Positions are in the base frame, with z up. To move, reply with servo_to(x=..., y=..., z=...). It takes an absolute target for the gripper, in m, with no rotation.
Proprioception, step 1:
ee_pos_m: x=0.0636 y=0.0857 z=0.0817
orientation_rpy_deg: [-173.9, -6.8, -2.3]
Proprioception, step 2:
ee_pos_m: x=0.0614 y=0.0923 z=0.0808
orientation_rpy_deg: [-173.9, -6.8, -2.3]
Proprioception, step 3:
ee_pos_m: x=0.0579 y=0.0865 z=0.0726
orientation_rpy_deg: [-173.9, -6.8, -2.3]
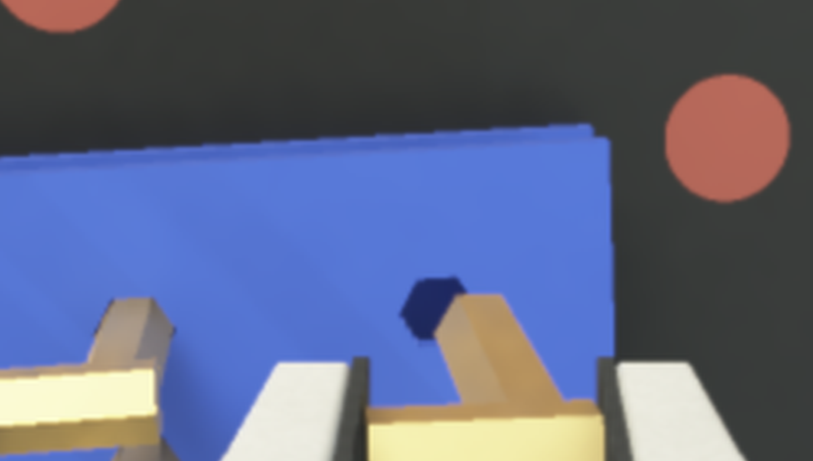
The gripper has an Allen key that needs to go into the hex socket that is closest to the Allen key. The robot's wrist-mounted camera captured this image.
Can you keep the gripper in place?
servo_to(x=0.0579, y=0.0865, z=0.0726)
